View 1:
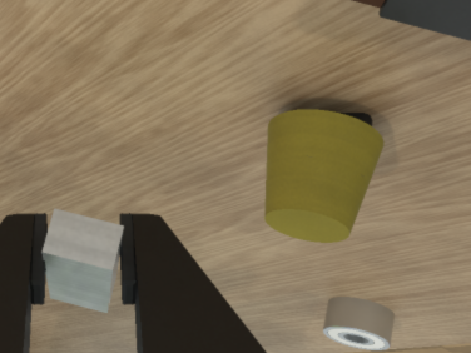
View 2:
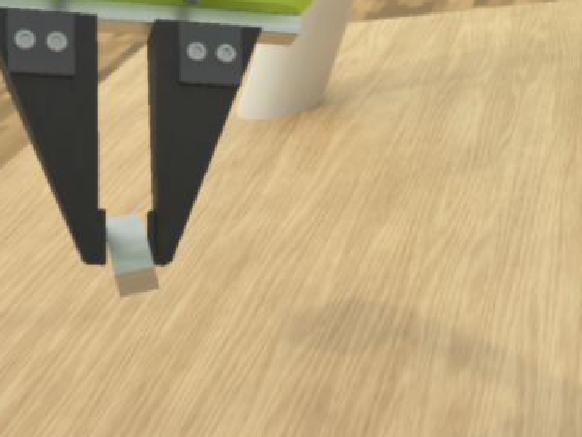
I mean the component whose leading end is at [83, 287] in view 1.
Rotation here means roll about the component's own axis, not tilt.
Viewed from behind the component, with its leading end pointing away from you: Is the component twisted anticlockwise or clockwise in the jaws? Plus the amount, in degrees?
15° clockwise
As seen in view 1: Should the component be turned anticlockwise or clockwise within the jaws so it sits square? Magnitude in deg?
15° anticlockwise
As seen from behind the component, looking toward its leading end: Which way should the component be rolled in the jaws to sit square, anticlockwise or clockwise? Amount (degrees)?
15° anticlockwise
